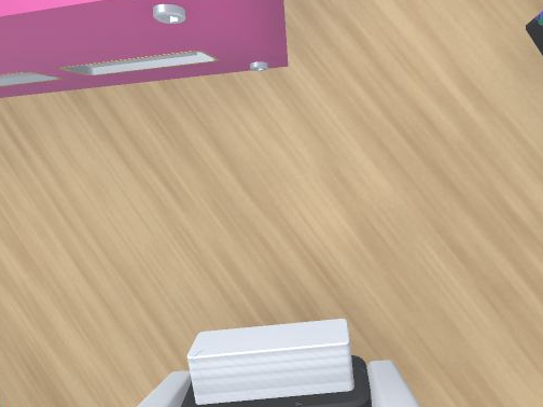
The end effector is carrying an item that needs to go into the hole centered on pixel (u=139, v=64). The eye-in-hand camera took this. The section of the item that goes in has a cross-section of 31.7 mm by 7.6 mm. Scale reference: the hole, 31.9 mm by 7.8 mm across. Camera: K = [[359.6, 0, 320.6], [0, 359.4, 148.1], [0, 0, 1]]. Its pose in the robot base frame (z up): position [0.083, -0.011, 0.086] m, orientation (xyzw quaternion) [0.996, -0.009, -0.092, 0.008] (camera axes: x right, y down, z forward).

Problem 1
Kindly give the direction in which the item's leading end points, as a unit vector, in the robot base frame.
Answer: [-0.05, 0.98, 0.17]
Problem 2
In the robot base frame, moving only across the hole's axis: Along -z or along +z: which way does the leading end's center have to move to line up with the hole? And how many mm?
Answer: 0.2 mm -z
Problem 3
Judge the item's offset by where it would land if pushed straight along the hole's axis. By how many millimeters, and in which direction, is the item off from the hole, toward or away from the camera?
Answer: 12.4 mm toward the camera
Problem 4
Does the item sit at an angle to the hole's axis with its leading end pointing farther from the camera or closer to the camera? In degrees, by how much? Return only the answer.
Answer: 8.5° closer
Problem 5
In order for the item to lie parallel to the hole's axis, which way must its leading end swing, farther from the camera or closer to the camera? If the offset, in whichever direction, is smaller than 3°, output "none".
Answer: farther
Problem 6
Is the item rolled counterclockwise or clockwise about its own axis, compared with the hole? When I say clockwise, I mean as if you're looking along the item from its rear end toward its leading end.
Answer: clockwise
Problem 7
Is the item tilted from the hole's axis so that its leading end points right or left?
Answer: left
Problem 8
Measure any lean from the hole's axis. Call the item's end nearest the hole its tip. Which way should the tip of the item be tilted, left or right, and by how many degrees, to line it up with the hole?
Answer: Right, 4.9 degrees
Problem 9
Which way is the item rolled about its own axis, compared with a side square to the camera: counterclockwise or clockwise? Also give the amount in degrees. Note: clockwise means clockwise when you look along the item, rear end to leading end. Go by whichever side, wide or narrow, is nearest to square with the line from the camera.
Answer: 12.9° counterclockwise
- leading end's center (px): [270, 336]
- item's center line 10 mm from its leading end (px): [276, 379]
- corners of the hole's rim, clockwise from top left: [60, 68], [199, 51], [217, 60], [90, 75]
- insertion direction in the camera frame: [-0.07, -1.00, -0.01]
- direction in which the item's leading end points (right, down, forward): [-0.10, -0.98, -0.17]
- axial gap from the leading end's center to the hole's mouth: 57.5 mm
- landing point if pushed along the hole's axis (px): [250, 50]
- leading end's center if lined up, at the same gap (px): [158, 332]
